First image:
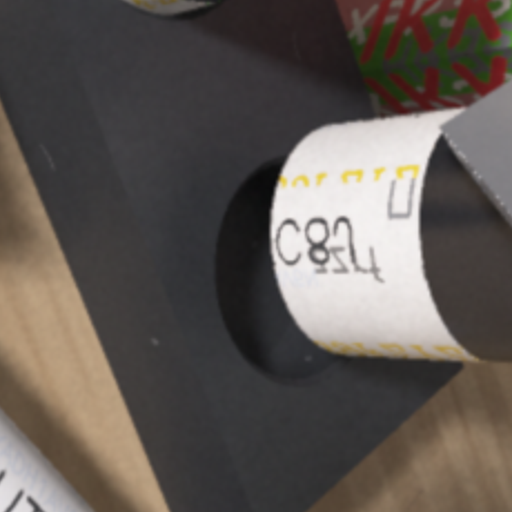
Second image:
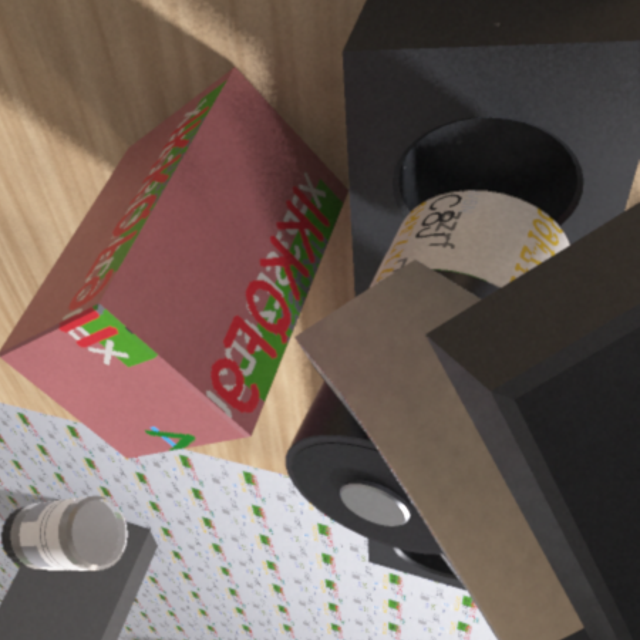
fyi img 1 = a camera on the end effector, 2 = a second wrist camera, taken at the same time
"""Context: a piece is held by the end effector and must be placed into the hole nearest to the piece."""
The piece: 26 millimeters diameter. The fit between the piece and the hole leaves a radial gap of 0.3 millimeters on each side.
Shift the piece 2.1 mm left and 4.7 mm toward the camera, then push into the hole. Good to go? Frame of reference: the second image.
No. Tilt the piece's tail end 6° right, pivoting on its tip. Then make that move, and guide it straight in.
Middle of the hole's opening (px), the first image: [301, 269]
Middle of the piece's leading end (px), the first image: [343, 238]
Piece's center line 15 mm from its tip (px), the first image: [461, 234]
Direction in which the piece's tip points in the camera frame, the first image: [-0.65, 0.08, 0.75]
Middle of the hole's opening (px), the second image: [481, 188]
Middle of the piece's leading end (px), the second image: [479, 252]
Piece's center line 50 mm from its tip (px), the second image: [376, 498]
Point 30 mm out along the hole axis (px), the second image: [446, 320]
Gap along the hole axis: 10.3 mm
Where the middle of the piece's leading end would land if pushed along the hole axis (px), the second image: [490, 211]
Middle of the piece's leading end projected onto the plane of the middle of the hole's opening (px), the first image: [279, 239]
